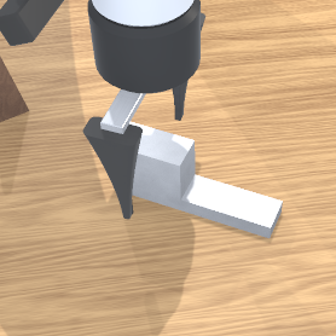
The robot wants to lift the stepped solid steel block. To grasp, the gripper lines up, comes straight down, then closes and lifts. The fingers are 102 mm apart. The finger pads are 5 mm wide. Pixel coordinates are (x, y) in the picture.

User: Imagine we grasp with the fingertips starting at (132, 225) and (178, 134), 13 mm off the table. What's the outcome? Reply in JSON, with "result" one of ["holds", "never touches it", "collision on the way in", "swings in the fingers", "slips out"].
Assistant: {"result": "holds"}
